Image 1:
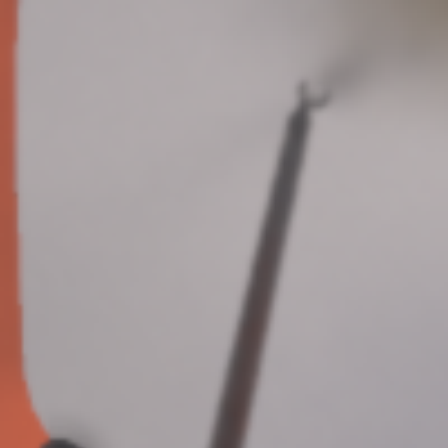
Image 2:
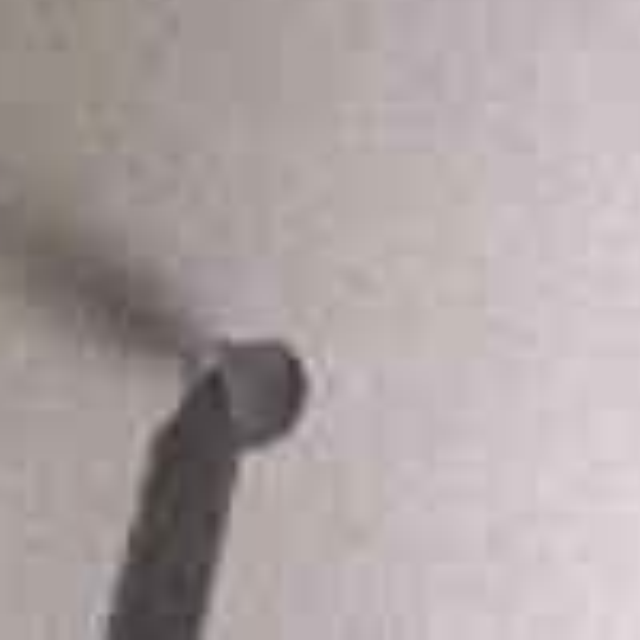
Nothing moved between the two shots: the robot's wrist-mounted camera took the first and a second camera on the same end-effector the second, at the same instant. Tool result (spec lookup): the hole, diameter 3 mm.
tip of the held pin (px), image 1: (304, 100)
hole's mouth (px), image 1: (313, 94)
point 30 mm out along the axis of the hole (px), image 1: (189, 266)
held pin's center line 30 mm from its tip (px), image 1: (251, 335)
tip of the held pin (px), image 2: (214, 373)
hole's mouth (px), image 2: (244, 391)
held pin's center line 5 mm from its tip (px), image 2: (183, 503)
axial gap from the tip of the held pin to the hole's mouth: 0.2 mm
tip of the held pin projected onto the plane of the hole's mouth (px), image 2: (214, 369)
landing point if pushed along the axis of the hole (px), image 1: (305, 99)

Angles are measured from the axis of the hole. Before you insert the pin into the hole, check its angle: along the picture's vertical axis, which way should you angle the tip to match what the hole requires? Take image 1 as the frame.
Down

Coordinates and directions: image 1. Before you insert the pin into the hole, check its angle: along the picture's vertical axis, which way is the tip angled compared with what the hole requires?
Up

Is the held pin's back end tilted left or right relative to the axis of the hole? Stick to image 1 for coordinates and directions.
right

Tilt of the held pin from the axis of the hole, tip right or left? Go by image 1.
left

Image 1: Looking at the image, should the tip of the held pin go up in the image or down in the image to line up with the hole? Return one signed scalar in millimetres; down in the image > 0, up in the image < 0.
-0.5

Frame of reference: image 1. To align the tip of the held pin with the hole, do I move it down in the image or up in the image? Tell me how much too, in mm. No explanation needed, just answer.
up, 0.5 mm

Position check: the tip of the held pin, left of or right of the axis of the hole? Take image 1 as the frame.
left

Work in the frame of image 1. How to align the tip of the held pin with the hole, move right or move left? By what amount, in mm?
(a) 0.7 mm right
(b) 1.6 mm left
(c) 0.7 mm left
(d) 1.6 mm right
a

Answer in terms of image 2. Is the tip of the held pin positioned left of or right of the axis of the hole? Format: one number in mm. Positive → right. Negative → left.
-0.7

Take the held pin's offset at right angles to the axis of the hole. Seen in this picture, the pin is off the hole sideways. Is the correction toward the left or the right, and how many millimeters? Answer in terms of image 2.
Toward the right, 0.7 mm
